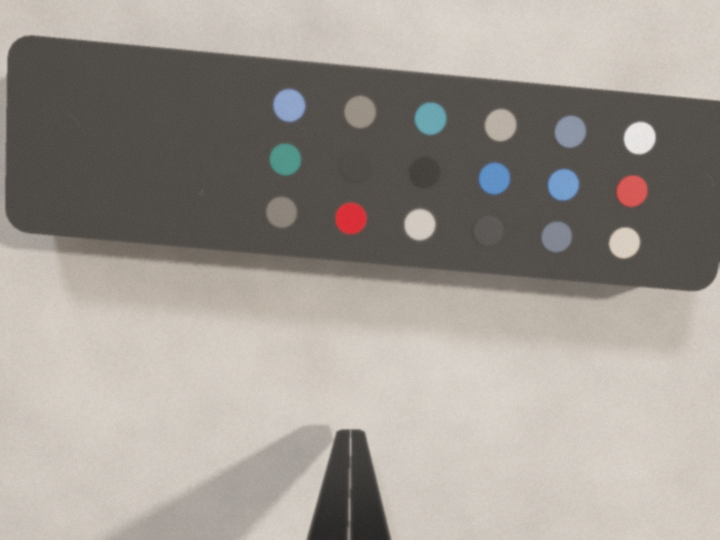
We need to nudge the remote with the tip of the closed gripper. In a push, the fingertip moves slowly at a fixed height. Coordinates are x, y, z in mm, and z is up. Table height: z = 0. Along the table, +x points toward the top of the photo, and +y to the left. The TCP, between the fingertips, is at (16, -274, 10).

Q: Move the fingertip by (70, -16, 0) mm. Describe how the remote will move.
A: It slides, and turns counterclockwise by about 15° (seen from above).
